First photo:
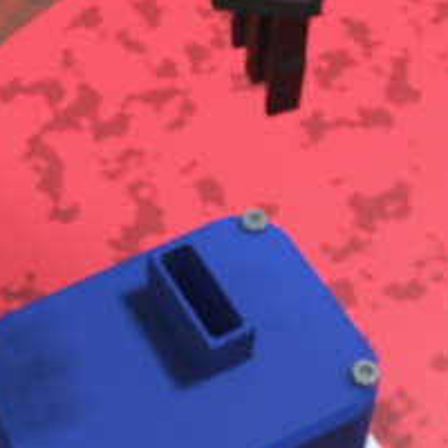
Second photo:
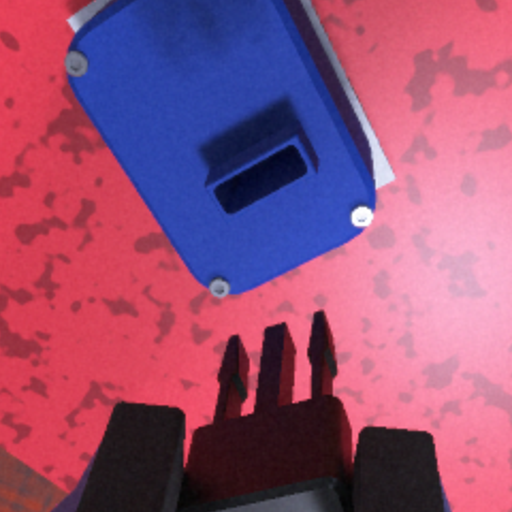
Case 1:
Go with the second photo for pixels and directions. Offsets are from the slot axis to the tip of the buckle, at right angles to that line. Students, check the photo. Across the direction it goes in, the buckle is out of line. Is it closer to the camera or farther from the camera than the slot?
Farther
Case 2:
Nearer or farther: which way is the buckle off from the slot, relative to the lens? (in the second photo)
Farther
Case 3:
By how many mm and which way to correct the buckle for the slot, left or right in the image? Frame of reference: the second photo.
8.5 mm left
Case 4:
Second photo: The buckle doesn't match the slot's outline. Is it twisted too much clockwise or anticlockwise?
clockwise
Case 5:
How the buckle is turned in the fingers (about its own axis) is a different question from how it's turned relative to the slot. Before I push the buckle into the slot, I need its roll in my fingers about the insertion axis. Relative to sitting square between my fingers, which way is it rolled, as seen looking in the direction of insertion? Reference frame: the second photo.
Counterclockwise
